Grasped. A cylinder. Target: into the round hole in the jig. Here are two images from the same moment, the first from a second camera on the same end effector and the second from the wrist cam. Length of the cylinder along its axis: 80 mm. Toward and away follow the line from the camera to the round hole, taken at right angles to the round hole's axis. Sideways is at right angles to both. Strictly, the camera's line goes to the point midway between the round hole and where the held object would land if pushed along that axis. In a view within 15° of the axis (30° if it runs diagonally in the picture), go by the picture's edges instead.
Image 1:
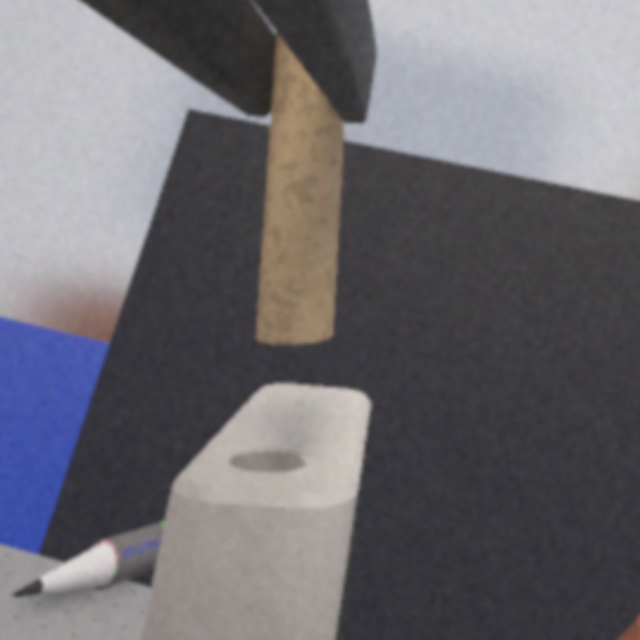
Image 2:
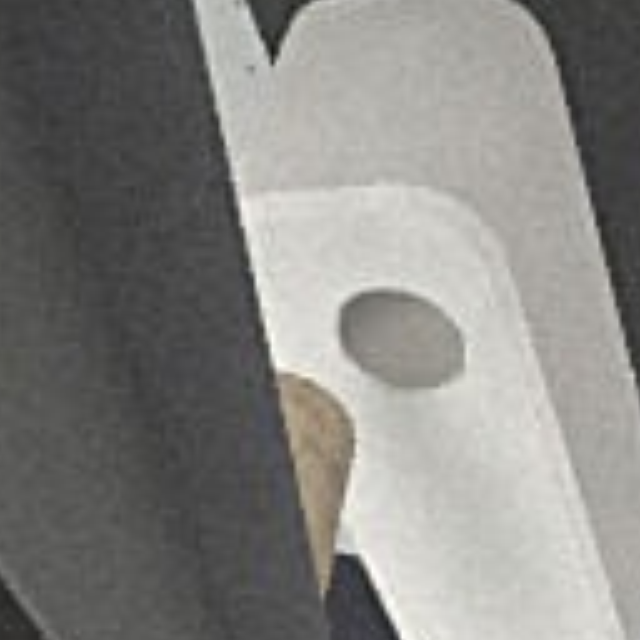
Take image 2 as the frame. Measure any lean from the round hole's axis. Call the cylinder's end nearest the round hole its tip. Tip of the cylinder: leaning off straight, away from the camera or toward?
Away
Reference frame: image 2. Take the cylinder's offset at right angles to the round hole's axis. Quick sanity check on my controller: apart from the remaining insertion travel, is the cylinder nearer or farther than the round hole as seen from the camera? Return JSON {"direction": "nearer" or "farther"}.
{"direction": "nearer"}
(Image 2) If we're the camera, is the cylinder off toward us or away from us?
toward us
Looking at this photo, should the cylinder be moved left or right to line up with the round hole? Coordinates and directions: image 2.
It should be moved right.
